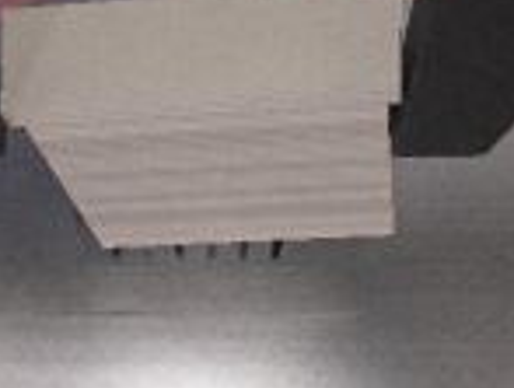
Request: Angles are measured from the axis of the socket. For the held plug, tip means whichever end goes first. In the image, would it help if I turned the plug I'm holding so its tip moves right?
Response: No
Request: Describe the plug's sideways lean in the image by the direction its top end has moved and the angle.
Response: Left, 9°
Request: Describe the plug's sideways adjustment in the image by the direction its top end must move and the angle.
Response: Right, 9°
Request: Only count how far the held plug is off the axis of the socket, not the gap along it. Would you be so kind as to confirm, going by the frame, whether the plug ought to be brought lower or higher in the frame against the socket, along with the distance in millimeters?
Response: Higher, 3.0 mm
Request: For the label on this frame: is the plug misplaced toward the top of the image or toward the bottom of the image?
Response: Bottom
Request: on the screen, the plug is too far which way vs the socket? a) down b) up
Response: a
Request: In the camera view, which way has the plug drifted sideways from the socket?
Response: To the right
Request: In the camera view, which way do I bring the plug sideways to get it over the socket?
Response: To the left
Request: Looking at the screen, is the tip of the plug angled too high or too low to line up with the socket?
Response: Too low
